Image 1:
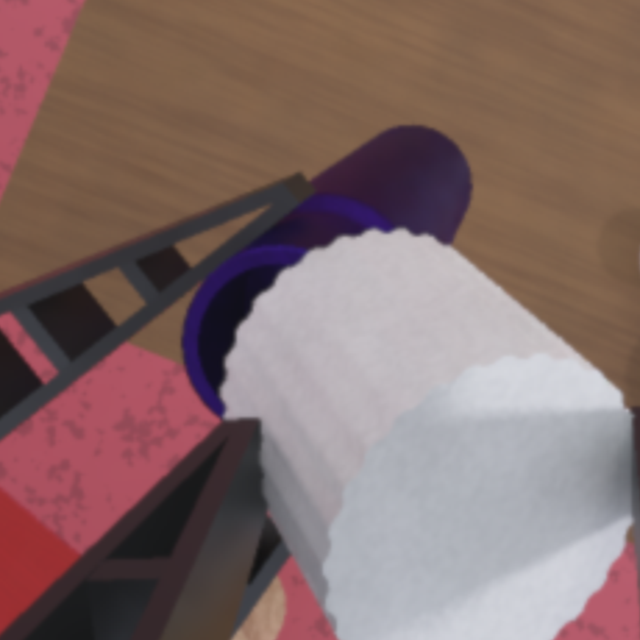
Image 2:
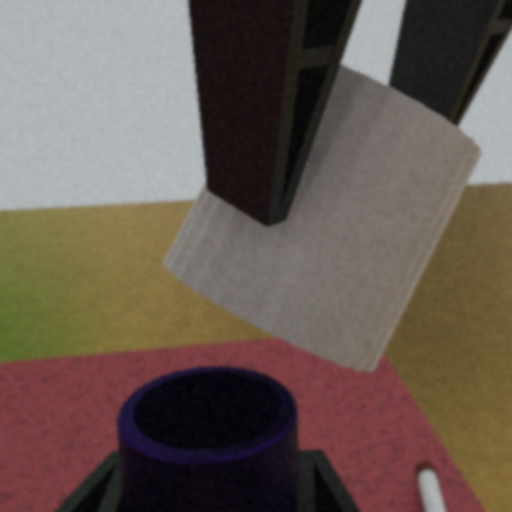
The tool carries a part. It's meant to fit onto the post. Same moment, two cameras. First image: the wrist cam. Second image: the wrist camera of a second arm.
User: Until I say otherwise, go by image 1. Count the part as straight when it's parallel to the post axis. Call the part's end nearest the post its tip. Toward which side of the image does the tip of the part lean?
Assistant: Left
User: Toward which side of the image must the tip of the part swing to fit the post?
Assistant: Right
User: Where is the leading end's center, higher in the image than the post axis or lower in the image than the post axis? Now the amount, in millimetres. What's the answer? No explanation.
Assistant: lower, 0.2 mm
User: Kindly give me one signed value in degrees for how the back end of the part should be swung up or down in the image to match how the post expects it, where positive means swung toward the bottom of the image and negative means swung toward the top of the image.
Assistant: -11°
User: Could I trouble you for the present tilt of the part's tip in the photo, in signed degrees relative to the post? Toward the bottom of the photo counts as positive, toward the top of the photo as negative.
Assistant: -11°
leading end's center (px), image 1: (365, 365)
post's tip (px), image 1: (276, 342)
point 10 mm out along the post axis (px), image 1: (251, 372)
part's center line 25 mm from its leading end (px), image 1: (483, 507)
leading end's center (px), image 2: (269, 314)
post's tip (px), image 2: (208, 407)
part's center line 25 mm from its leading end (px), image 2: (368, 118)
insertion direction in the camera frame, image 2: [0.00, 0.97, 0.24]
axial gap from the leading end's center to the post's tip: 7.2 mm
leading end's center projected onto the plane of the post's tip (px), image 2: (269, 372)
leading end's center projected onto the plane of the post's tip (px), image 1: (376, 344)
